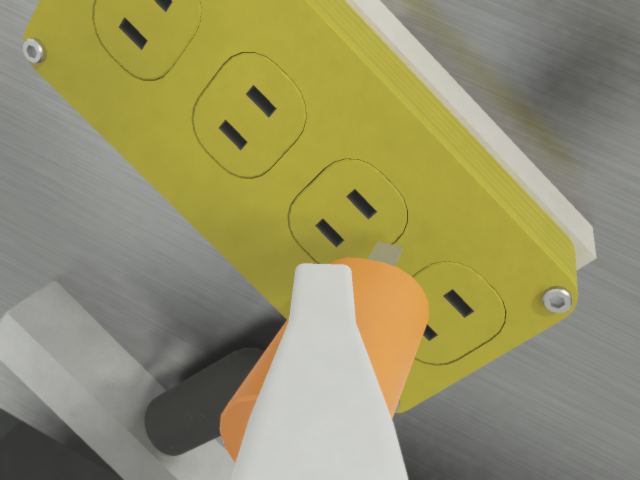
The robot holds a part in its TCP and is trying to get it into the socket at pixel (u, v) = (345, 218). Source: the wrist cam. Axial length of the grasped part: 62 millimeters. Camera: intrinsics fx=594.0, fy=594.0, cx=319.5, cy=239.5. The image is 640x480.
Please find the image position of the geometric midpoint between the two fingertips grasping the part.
(320, 371)
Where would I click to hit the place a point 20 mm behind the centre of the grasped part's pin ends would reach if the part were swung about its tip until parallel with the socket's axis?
(367, 309)
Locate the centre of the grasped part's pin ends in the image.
(388, 268)
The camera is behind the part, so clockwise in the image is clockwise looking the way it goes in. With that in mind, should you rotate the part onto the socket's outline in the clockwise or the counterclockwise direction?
Rotate it in the clockwise direction.
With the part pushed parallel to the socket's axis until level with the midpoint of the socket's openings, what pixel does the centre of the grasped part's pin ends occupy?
(394, 256)
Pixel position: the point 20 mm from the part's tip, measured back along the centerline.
(364, 313)
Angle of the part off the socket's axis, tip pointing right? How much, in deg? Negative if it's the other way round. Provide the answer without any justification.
1
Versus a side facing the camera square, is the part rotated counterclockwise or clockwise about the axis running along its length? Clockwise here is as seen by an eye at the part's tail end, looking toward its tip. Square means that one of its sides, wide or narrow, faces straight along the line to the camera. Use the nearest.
Counterclockwise
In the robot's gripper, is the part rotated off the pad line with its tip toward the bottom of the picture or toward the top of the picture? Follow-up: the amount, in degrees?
Up, 3°
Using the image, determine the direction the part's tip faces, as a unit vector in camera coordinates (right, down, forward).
[0.36, -0.46, 0.81]
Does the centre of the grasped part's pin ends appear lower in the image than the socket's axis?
Yes
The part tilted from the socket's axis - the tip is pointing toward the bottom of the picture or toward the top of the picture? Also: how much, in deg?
Up, 3°
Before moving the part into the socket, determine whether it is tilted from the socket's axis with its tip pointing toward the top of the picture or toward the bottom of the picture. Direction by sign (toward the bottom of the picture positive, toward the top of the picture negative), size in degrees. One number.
-3
